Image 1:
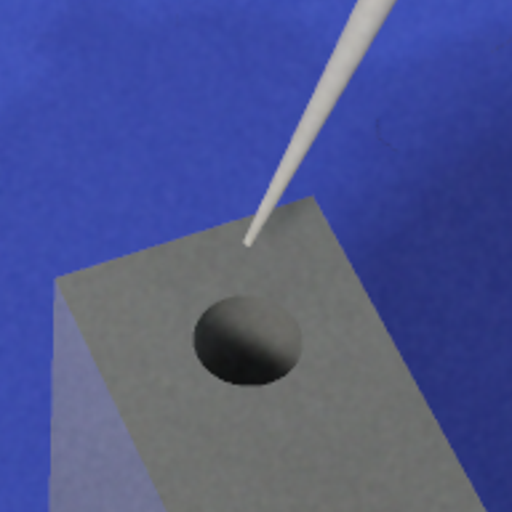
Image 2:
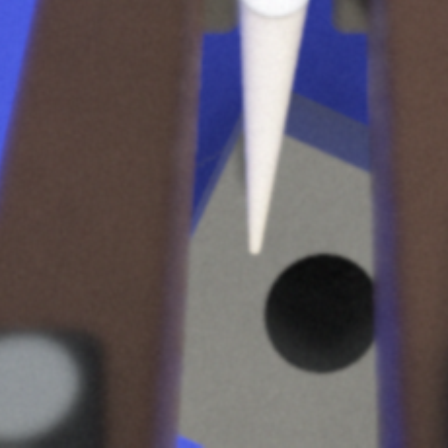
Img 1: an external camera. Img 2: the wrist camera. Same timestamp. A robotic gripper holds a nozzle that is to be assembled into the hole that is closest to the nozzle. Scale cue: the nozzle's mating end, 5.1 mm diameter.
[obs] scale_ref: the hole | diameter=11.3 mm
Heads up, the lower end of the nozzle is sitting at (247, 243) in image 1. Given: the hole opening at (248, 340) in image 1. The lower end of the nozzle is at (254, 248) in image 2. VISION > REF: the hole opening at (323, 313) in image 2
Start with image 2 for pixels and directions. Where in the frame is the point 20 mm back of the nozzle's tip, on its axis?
(261, 163)

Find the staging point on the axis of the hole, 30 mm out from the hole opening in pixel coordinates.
(329, 376)

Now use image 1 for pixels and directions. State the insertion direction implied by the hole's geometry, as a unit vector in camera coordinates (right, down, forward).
[0.01, 0.45, 0.89]

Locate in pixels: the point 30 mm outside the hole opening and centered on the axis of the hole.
(275, 156)

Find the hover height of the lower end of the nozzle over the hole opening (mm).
3.9 mm

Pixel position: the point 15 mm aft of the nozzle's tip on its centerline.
(311, 124)

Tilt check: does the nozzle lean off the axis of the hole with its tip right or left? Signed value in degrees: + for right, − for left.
-18

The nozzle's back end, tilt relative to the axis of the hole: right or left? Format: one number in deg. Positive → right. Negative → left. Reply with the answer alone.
18

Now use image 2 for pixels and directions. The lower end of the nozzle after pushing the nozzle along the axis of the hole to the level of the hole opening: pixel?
(255, 242)

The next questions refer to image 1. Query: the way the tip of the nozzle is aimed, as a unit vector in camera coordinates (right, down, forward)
[-0.35, 0.68, 0.65]

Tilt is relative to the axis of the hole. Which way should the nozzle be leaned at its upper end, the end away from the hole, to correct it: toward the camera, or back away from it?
Toward the camera

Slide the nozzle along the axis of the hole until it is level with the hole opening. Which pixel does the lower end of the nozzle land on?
(244, 265)

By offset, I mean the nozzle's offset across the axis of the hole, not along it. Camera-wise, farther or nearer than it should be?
Farther

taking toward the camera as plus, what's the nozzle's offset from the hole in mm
-9.3 mm
